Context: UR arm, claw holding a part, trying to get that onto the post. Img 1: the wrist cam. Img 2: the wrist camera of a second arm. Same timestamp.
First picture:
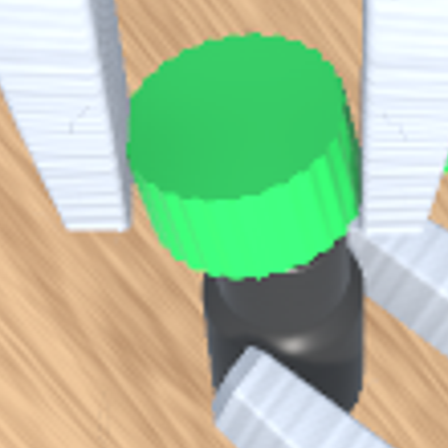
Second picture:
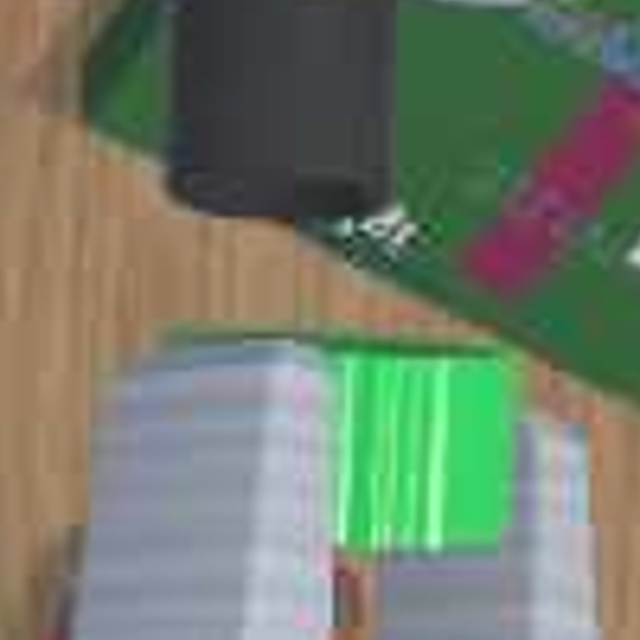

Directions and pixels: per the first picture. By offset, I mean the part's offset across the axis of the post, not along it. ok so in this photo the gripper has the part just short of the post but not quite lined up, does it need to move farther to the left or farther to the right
farther to the right

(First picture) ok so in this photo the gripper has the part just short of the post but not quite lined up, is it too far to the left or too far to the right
too far to the left

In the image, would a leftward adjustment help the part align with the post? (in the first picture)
No

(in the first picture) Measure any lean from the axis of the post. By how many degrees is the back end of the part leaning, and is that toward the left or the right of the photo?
10°, toward the left.

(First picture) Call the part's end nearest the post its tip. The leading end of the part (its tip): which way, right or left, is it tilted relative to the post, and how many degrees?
Right, 10°

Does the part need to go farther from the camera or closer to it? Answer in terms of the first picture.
Farther from the camera, by 3 mm.

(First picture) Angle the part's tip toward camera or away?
away
